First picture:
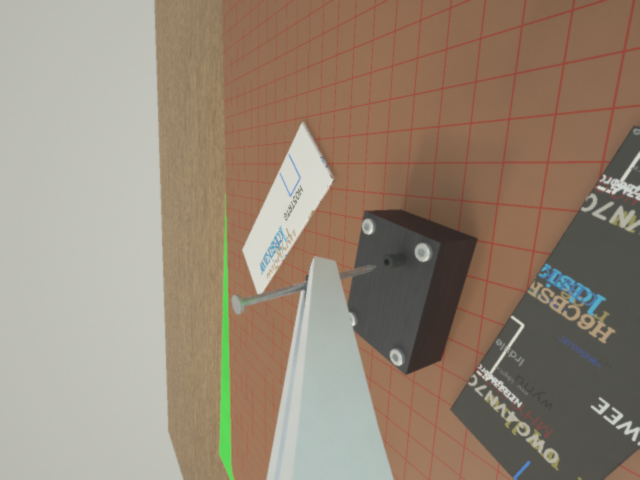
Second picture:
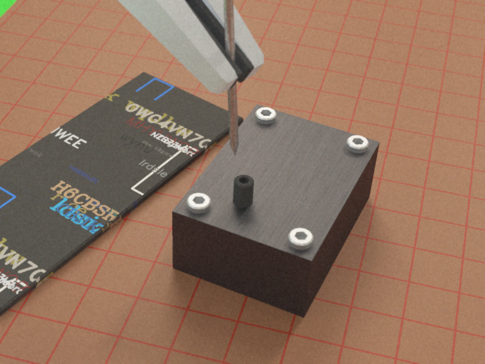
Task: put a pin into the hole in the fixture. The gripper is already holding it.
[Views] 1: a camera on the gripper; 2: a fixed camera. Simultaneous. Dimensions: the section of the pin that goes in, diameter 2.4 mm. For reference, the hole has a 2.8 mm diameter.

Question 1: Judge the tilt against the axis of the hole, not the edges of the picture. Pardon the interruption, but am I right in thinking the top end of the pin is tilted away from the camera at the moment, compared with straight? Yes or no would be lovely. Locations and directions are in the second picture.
Yes

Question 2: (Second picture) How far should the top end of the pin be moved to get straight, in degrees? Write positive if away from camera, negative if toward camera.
-4°

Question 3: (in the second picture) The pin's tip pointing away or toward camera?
toward

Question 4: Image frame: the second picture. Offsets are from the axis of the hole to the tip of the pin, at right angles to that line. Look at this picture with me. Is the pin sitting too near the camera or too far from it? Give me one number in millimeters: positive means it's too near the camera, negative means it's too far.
-0.7 mm

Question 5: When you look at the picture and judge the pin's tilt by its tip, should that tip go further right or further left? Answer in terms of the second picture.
The tip should go further left.

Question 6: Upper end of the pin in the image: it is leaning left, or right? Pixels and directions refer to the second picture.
left

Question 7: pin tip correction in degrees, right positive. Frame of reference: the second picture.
-4

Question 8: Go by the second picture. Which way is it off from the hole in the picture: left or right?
Left

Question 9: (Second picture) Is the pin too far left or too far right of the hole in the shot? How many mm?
Left, 2.9 mm
